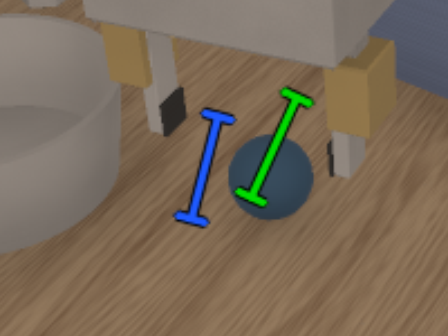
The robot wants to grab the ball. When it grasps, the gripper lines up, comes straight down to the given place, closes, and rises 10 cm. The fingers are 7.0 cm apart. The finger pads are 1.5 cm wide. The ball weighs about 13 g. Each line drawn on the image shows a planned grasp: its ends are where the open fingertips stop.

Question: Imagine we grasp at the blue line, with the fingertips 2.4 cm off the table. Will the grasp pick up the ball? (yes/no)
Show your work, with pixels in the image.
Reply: Open fingertips: (191, 218) and (218, 116)
Way in: clear.
Between the pads: nothing. They close 0.3 cm to the side of it.
Answer: no
